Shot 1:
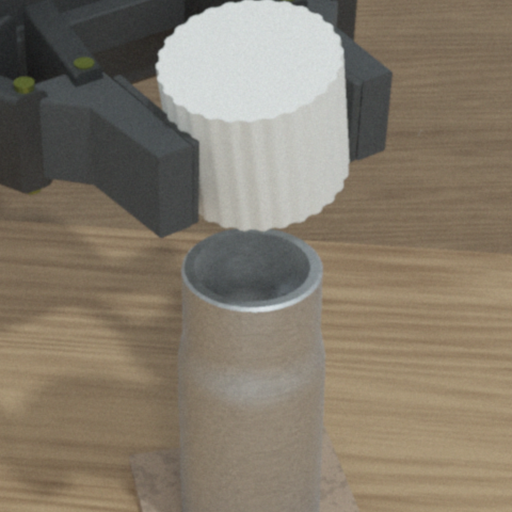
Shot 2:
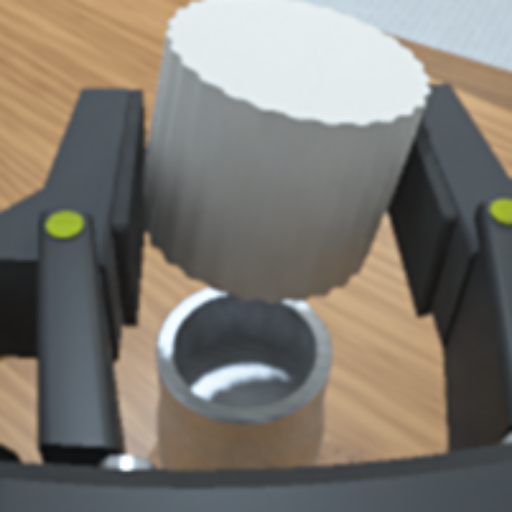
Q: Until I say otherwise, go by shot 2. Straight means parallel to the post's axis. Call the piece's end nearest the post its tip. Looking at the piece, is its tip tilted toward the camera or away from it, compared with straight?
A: toward

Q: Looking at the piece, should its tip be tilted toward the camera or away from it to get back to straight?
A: away

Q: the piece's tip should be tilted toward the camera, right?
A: no

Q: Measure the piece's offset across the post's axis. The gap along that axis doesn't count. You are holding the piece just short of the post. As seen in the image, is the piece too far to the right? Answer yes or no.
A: Yes

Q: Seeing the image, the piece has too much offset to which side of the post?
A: The right

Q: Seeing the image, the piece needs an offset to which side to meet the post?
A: The left

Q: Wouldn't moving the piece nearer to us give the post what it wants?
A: Yes

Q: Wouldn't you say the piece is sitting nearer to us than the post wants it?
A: No

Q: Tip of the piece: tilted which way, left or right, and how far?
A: 10.0° to the left
